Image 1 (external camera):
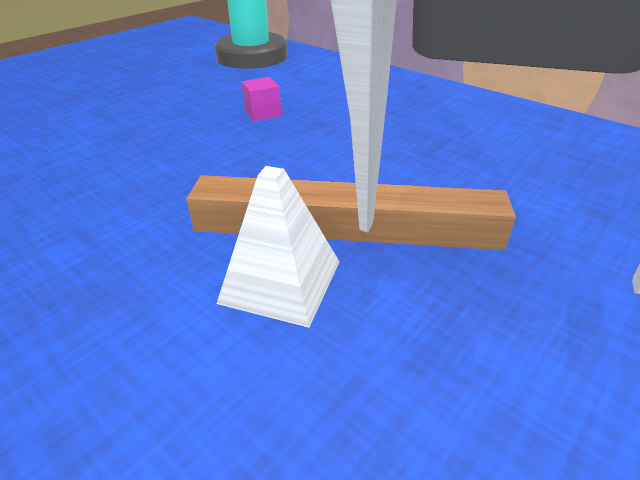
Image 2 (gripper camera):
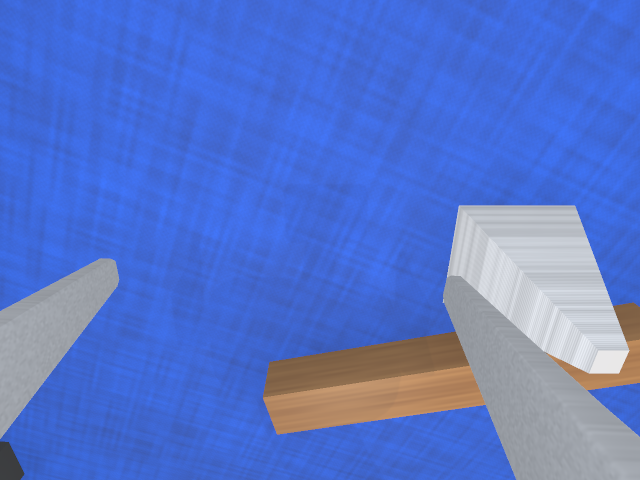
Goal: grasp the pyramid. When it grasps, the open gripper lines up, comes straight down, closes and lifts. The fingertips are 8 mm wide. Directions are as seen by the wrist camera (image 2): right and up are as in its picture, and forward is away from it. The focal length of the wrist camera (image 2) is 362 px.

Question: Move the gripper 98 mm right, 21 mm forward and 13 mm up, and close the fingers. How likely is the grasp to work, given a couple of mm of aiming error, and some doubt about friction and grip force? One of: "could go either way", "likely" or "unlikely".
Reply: unlikely
